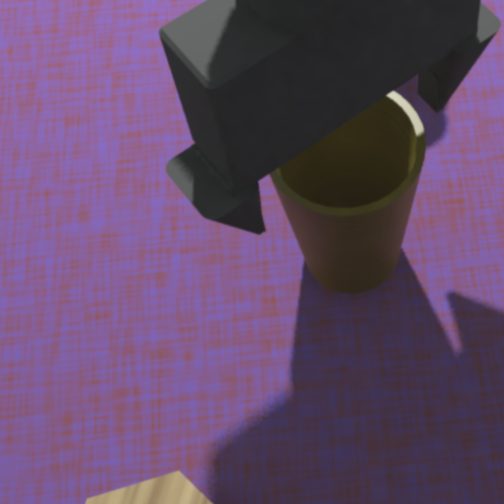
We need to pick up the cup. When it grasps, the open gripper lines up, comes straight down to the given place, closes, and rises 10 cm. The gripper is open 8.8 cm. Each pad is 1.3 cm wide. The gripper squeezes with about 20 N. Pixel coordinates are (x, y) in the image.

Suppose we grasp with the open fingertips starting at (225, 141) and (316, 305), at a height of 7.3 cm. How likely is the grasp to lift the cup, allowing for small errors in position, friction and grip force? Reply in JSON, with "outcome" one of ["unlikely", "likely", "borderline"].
{"outcome": "unlikely"}
